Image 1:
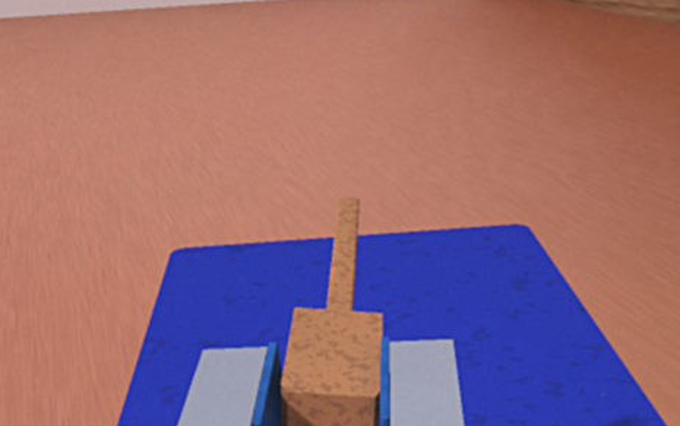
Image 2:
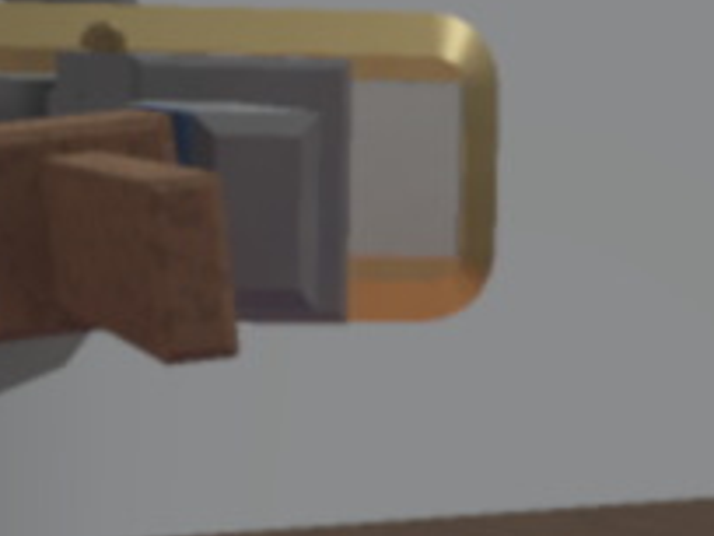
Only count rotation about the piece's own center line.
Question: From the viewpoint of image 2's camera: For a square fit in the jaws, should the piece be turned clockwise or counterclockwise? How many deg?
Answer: Clockwise, 7.0 degrees
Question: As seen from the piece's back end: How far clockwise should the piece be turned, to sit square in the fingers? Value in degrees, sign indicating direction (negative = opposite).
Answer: -7.0
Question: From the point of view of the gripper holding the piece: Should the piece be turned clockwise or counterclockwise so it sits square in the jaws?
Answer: Counterclockwise
